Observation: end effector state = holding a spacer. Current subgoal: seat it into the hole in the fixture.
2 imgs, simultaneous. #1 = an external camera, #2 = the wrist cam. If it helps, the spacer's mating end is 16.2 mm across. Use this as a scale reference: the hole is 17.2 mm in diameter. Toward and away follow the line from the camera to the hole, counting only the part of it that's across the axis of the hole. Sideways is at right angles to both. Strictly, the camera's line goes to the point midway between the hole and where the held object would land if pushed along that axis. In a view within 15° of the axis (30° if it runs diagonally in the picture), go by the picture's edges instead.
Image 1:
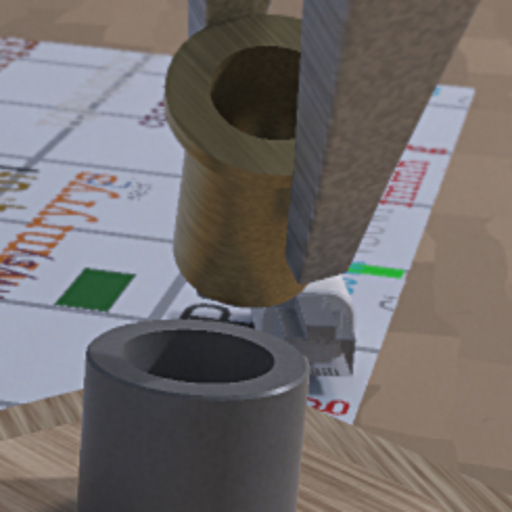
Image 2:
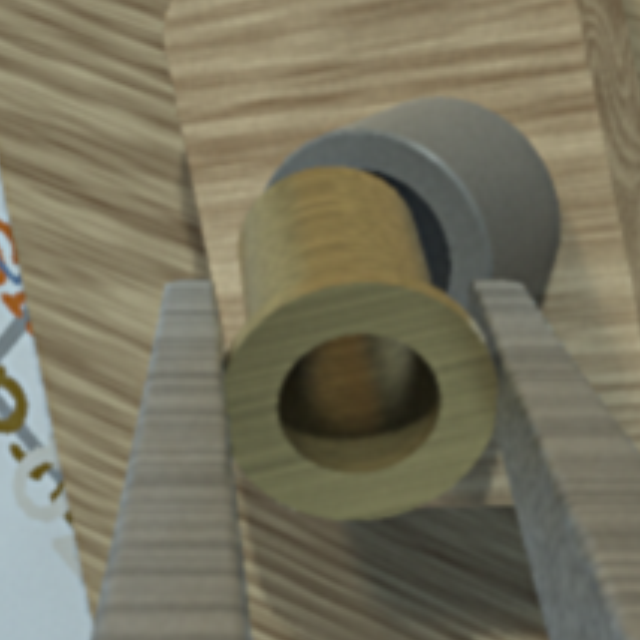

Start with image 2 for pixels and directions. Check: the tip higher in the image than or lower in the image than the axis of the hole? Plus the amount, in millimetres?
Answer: Higher, 2.6 mm
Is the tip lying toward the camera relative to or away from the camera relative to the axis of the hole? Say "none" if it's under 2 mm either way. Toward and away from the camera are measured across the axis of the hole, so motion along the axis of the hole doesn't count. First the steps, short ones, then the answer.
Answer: Image 2: tip at (327, 246), hole at (367, 257)
Image 1: tip at (245, 249), hole at (198, 355)
Let g be the gap along the axis, d the offset away from image 2's camera, and s the offset downward in image 2
s ≈ -2.6 mm
In image 2 it looks 2.7 mm out along the axis: 0.47 g + 0.88 d + 0.01 s = 2.7
In image 1 it looks 12.0 mm out along the axis: 0.94 g + 0.15 d - 0.31 s = 12.0
Solving: g = 12.5 mm, d = -3.6 mm
=> Toward
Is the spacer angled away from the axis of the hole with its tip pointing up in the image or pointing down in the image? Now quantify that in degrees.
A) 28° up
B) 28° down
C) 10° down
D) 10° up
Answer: A
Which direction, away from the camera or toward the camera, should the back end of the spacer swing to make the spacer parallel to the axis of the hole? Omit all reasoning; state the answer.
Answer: Away
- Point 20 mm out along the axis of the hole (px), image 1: (211, 182)
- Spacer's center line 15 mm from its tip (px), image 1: (261, 159)
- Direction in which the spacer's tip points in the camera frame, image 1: [-0.05, 0.59, 0.81]
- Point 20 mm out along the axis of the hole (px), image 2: (273, 308)
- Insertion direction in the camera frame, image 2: [0.52, -0.13, 0.85]
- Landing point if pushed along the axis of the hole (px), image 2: (383, 217)
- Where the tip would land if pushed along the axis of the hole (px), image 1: (236, 356)
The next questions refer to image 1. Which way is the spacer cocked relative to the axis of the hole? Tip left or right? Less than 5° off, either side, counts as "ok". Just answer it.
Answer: ok
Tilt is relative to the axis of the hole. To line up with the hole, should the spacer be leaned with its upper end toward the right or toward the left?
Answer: Its upper end should be leaned toward the left.
